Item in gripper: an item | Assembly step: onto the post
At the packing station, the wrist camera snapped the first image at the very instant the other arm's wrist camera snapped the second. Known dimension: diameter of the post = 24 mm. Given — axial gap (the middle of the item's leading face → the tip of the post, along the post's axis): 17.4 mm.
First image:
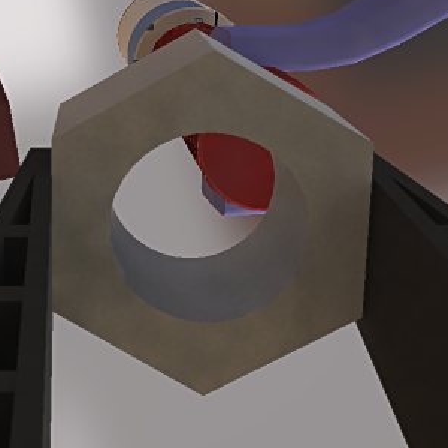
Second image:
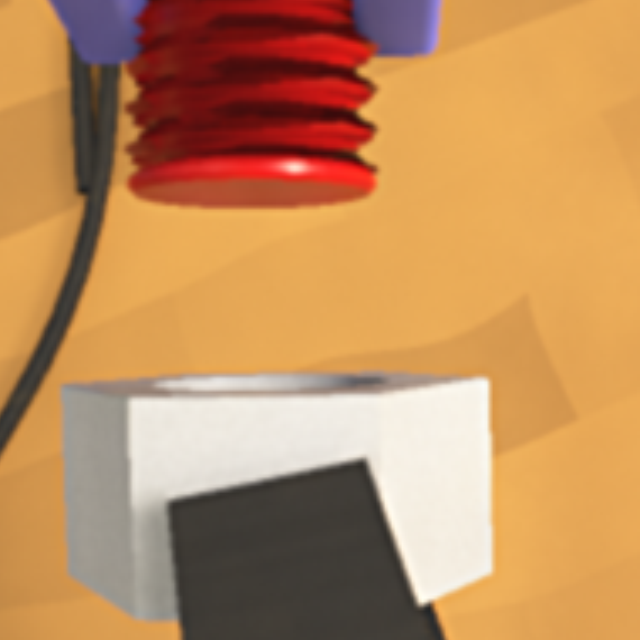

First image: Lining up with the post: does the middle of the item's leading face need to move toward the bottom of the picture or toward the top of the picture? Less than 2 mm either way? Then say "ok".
ok
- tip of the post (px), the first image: (267, 146)
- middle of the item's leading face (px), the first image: (190, 179)
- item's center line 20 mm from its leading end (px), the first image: (208, 228)
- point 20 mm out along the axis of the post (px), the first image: (301, 182)
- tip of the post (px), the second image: (251, 195)
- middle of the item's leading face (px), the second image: (271, 382)
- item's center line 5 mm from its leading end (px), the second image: (272, 431)
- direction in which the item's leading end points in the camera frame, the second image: [-0.02, -0.99, 0.10]
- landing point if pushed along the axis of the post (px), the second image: (269, 214)
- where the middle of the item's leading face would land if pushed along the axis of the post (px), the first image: (175, 148)
